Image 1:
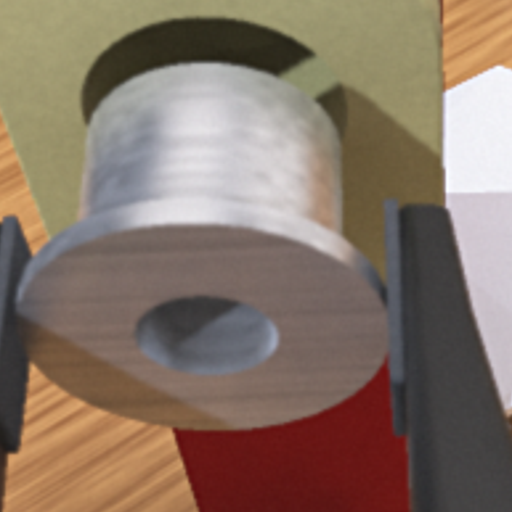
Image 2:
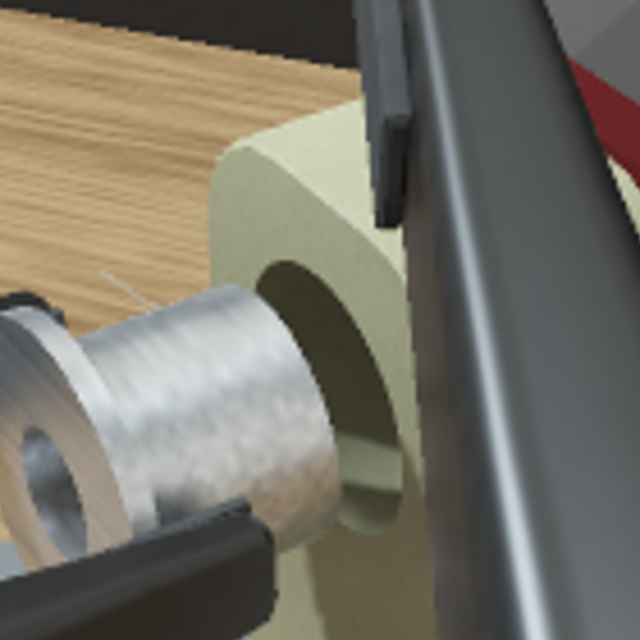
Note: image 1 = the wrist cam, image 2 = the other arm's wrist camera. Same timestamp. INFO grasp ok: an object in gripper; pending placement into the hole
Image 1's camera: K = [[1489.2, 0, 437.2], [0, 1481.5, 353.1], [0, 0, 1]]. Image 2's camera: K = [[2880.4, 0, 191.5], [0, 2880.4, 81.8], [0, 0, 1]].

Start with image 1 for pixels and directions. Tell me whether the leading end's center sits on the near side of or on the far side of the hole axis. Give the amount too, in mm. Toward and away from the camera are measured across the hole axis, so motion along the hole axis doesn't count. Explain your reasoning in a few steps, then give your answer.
Image 1: leading end at [215, 152], hole at [216, 113]
Image 2: leading end at [268, 411], hole at [324, 397]
Let g be the gap along the axis, d the offset away from image 1's camera, and s the offset to the right in image 1
s ≈ 0.1 mm
In image 1 it looks 3.0 mm out along the axis: 0.74 g + 0.67 d = 3.0
In image 2 it looks -0.5 mm across the axis (down is positive): 0.65 d + 0.76 s = -0.5
Solving: g = 4.9 mm, d = -0.9 mm
Answer: 0.9 mm to the near side

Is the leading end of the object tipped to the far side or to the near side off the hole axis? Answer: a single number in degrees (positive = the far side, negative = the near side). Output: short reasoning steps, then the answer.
If it were straight, the object would be seen about 49° from end-on
It's seen about 49° from end-on
Its rear end leans 49 - 49 = 0°
Answer: 0
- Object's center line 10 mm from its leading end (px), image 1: [210, 254]
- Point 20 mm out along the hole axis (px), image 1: [205, 318]
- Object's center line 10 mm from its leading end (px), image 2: [147, 458]
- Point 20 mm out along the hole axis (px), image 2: [82, 491]
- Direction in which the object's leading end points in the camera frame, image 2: [0.87, -0.29, 0.40]
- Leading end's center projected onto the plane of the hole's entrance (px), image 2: [325, 389]
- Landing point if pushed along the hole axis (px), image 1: [217, 106]
